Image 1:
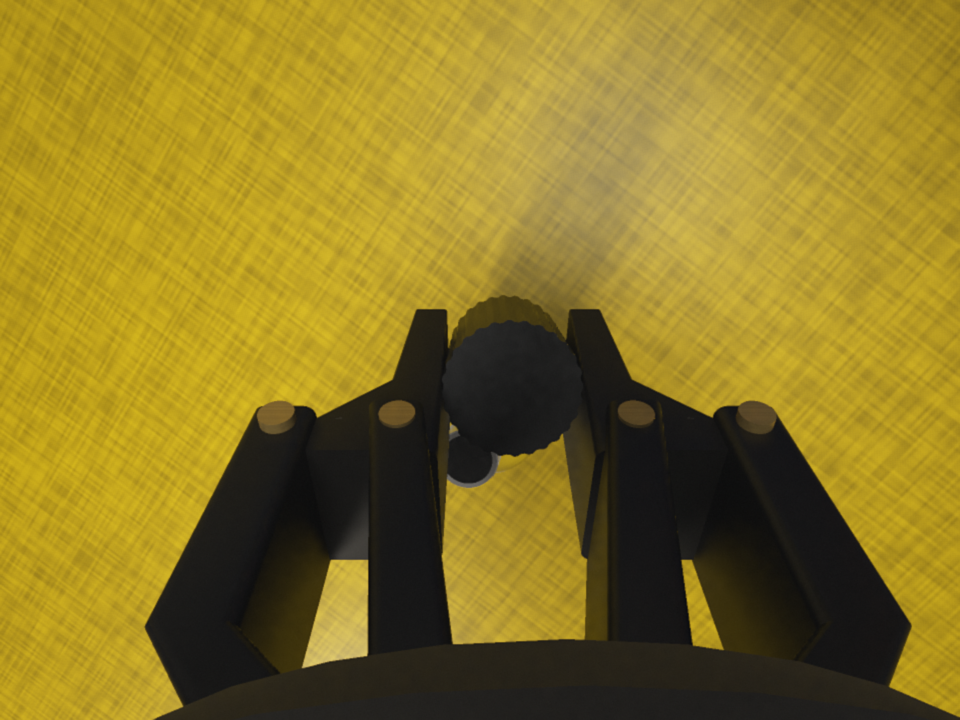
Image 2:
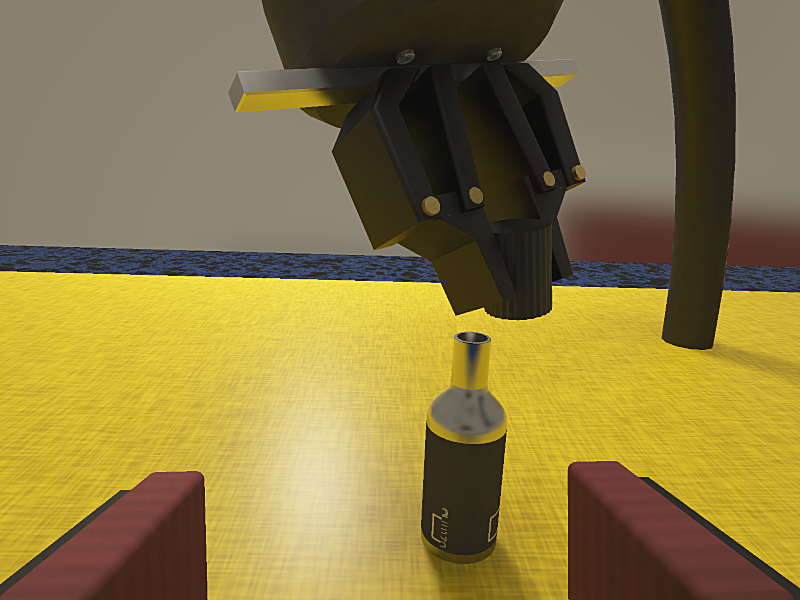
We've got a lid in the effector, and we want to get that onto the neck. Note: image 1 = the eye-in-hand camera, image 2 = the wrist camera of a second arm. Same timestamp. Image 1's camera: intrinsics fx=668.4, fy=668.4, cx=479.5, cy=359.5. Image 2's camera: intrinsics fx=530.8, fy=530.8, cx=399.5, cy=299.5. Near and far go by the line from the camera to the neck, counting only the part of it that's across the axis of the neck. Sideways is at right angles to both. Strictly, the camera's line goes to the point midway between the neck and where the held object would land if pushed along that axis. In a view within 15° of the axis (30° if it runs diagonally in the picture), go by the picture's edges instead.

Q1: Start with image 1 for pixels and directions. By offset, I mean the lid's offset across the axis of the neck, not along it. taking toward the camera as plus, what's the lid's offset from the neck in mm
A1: +29 mm
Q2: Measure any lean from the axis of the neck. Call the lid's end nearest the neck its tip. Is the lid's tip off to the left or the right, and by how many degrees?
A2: The left, 8°
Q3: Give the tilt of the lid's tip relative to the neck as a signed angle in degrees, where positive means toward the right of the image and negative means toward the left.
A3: -8°
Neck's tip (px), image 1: (467, 459)
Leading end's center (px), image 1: (505, 351)
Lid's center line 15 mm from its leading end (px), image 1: (509, 372)
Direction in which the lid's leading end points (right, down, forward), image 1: [0.00, -0.23, 0.97]
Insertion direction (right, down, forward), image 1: [0.14, -0.20, 0.97]
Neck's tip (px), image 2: (472, 337)
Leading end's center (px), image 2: (517, 308)
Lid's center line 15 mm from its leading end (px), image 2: (516, 259)
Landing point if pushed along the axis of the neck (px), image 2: (512, 368)
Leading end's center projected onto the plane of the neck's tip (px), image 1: (515, 333)
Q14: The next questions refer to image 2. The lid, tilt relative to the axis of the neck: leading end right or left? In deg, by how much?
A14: 7° right
